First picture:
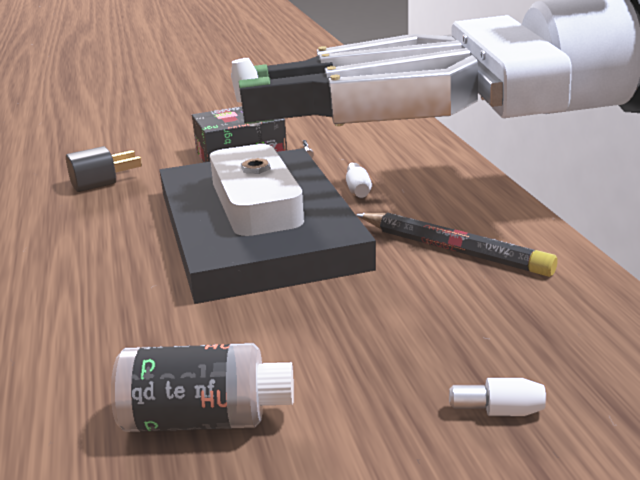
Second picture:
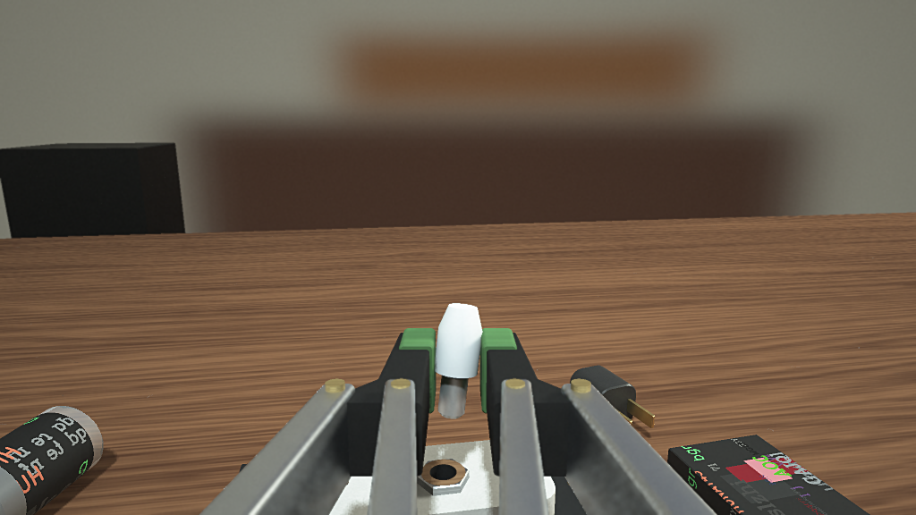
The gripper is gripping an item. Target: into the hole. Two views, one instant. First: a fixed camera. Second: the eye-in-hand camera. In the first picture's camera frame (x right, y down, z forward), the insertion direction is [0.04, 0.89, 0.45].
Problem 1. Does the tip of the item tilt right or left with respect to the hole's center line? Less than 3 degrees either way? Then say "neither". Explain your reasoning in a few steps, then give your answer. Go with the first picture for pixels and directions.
Tip at (255,124)
30 mm back along its center line: (242,68)
If it were straight, that would be at (250,68)
The difference has a component of 8.2 px left
At about 1.95 px/mm, that's 8.2 / 1.95 = 4.2 mm
Its top leans asin(4.2 / 30) = 8° that way, so its tip points right
Answer: Right
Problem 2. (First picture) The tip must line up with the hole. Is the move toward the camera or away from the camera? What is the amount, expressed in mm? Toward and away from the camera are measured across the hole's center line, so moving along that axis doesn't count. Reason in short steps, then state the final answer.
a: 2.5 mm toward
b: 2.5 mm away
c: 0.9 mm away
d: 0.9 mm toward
The first picture: tip at (255,124), hole at (255,163)
The second picture: tip at (450,415), hole at (443,472)
Let g be the gap along the axis, d the offset away from the first picture's camera, and s the offset to the right in the first picture
s ≈ 1.7 mm
In the first picture it looks 20.5 mm out along the axis: 0.93 g + 0.37 d = 20.5
In the second picture it looks 2.4 mm across the axis (right is positive): 1.0 d - 0.04 s = 2.4
Solving: g = 21.1 mm, d = 2.5 mm
Answer: a
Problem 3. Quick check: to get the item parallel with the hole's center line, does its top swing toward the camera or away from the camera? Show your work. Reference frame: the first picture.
If it were straight, the item would be seen about 71° from end-on
It's seen about 77° from end-on
Its top leans 77 - 71 = 6° away from the camera, so its tip points toward the camera
Answer: Toward
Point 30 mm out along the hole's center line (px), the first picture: (250,109)
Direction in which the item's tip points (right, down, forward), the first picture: [0.19, 0.91, 0.36]
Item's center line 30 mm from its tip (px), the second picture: (461,320)
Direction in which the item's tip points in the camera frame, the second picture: [-0.11, 0.99, 0.10]
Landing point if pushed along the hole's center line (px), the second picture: (450,475)
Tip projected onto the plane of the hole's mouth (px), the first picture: (258,161)
